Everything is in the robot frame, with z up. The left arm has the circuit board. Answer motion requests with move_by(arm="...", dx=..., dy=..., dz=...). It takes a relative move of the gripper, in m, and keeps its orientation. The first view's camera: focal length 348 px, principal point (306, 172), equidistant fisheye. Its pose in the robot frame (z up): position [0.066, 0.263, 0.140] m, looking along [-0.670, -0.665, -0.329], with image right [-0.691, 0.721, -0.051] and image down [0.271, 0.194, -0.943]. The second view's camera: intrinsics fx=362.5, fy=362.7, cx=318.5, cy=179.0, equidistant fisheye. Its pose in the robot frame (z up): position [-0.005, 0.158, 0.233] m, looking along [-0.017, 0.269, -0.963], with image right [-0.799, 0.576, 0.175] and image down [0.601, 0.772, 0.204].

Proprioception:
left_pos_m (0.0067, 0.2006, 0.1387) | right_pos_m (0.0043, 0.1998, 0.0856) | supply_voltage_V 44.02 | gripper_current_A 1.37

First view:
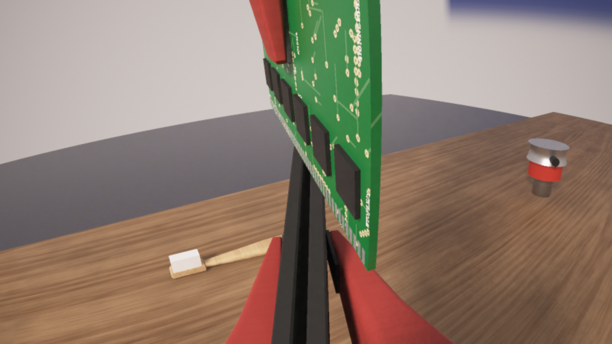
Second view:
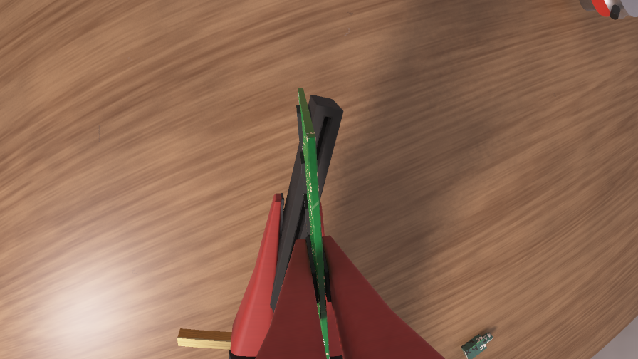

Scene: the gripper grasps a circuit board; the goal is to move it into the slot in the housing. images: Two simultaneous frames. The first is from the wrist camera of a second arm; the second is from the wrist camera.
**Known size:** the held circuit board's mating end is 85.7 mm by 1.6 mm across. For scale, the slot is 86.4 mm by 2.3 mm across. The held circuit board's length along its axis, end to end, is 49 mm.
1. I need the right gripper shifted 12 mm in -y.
move_by(arm="right", dx=0.0000, dy=-0.0120, dz=0.0000)

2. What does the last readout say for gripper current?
1.37 A
